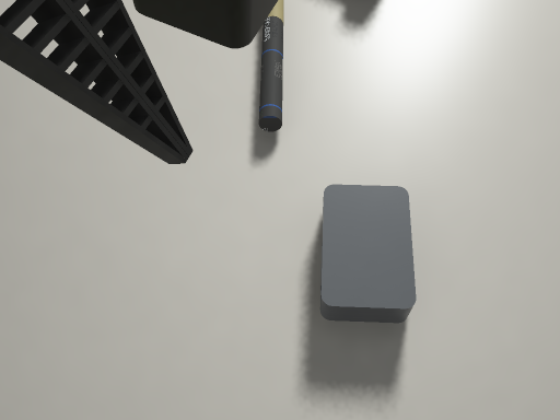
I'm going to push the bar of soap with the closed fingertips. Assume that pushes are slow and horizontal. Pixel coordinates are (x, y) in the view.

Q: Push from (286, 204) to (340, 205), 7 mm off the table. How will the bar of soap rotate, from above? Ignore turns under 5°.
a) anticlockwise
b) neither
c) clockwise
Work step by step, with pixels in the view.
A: In the view, it goes mostly right.
The center of mass is at (365, 251). Projected to the push's height, it's at (364, 255).
The push's line passes above the center of mass.
Pushing right, above the center of mass, turns it clockwise.
Answer: c
